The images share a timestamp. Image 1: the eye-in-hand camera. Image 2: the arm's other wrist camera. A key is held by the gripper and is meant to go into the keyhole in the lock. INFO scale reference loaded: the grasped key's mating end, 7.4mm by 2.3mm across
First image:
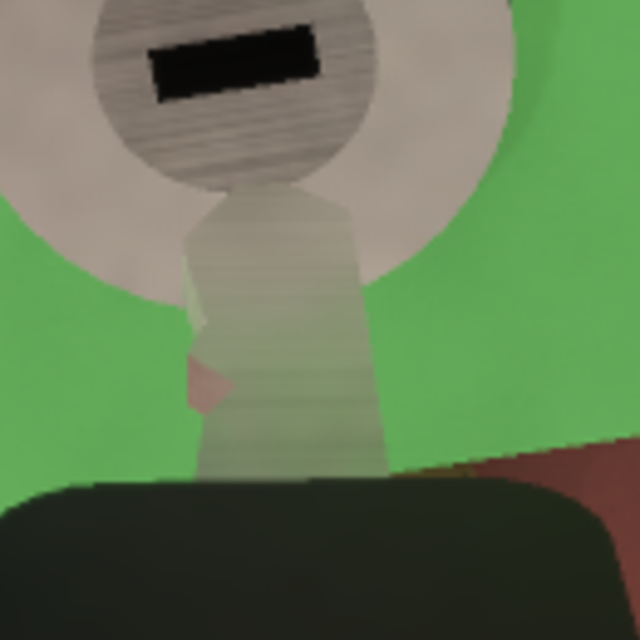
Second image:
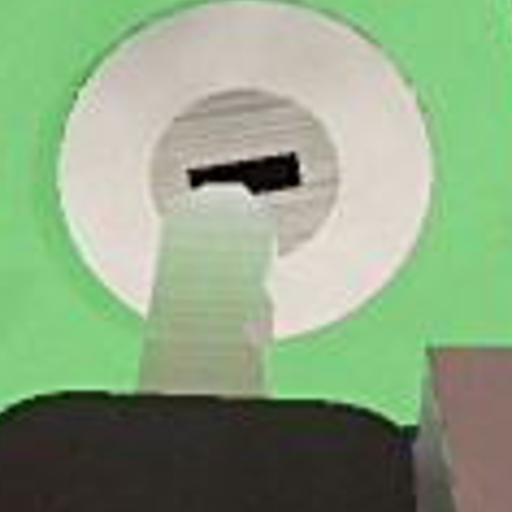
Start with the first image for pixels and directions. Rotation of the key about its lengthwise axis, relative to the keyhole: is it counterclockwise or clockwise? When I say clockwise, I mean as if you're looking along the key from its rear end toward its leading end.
Clockwise
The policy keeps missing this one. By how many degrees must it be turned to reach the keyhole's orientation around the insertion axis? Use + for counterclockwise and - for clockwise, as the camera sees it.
11°
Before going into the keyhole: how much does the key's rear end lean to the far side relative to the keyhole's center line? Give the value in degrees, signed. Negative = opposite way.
-1
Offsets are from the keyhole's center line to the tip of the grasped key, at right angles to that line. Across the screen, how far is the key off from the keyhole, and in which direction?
1.6 mm to the right
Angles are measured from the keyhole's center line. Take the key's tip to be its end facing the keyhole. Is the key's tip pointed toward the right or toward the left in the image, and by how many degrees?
Toward the left, 3°
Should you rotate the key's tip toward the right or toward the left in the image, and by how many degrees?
Toward the right, 3°
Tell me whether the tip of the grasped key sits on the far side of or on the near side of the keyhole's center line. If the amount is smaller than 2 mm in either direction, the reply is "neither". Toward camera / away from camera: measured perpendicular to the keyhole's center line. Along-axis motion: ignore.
Far side
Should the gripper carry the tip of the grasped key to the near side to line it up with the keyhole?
Yes
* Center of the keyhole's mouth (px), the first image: (234, 62)
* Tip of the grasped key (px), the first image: (262, 207)
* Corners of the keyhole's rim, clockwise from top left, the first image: (146, 49), (311, 22), (321, 76), (158, 102)
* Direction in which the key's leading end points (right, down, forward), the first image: [-0.05, -0.46, 0.89]
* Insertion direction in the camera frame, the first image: [0.00, -0.47, 0.88]
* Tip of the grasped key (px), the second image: (225, 199)
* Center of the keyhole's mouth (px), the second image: (244, 178)
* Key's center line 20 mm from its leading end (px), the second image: (209, 349)
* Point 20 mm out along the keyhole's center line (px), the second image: (250, 310)
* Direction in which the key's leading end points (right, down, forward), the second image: [0.06, -0.48, 0.87]
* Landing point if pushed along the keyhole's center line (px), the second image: (224, 140)
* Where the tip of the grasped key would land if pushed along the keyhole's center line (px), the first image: (266, 119)
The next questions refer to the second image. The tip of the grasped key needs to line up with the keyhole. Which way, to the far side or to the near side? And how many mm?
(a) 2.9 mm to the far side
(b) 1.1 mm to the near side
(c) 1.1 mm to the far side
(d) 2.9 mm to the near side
a
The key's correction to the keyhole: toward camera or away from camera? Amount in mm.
Away from camera, 2.9 mm.
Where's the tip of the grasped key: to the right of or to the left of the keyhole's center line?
Left
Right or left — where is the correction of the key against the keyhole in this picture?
Right
